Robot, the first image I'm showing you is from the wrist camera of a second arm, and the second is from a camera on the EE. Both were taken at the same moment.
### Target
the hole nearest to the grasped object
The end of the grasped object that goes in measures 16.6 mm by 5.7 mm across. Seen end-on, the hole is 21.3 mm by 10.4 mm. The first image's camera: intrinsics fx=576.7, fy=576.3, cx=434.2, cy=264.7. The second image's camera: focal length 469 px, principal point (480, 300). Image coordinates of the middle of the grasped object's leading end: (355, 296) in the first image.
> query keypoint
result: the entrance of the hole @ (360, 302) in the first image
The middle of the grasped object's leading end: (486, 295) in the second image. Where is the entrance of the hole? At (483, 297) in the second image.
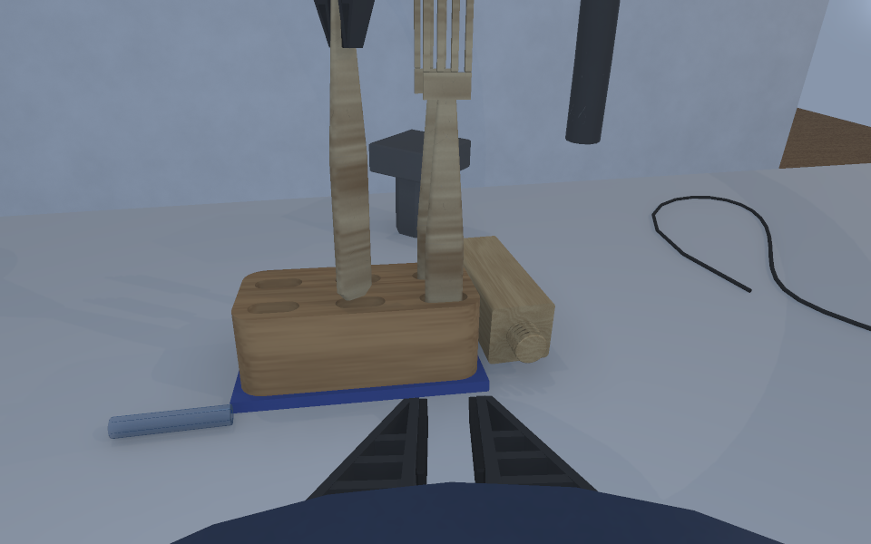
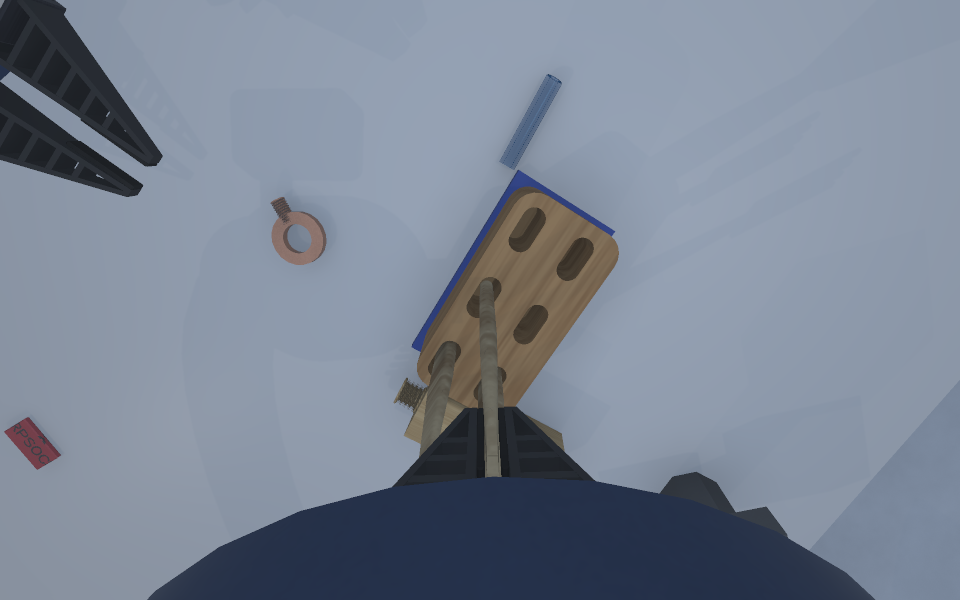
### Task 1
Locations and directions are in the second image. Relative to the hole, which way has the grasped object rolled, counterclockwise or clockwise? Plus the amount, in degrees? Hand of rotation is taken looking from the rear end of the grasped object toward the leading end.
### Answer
33° counterclockwise

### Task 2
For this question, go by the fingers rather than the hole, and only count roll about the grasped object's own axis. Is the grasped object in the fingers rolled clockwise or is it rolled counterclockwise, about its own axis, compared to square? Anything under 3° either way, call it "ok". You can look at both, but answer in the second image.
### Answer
ok
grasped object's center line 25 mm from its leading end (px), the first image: (352, 241)
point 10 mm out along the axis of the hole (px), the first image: (359, 280)
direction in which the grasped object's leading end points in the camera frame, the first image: [-0.01, 0.93, 0.37]
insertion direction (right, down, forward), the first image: [-0.01, 0.93, 0.37]
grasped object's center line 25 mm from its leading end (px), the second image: (487, 314)
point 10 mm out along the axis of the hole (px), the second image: (484, 304)
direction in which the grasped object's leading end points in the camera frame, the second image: [0.00, -0.30, 0.95]
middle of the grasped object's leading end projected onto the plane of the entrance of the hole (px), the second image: (486, 294)
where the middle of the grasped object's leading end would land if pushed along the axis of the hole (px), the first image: (355, 302)
